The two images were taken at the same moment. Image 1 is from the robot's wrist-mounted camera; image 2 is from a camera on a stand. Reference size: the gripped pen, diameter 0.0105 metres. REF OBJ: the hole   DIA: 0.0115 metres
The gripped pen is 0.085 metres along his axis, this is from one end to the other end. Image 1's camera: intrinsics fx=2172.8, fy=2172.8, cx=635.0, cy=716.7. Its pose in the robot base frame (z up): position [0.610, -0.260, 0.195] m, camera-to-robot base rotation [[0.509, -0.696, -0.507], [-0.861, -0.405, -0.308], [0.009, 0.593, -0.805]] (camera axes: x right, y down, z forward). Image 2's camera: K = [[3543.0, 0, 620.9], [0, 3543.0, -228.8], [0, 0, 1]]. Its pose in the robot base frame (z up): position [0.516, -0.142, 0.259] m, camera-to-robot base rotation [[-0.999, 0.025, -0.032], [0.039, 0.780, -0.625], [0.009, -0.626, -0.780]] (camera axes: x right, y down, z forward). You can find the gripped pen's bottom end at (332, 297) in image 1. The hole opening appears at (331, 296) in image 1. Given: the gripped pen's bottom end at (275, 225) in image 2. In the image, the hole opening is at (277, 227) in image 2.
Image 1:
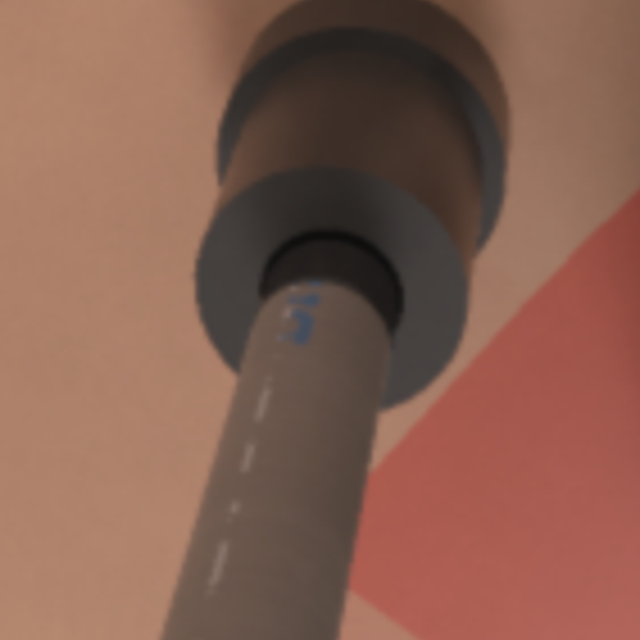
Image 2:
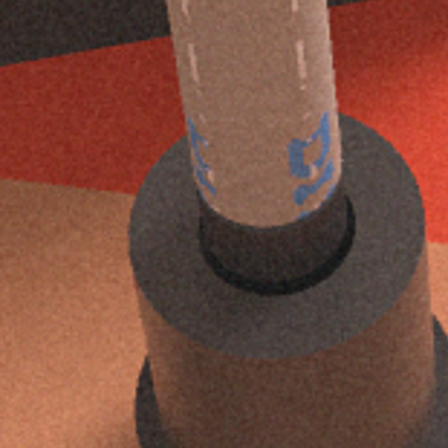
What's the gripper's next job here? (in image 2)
It's lined up and straight, so push it straight in.
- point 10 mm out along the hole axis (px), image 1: (318, 354)
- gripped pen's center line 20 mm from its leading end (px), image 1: (303, 419)
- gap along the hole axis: 0.2 mm
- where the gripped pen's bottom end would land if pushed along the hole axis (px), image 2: (276, 227)
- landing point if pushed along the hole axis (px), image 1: (332, 296)
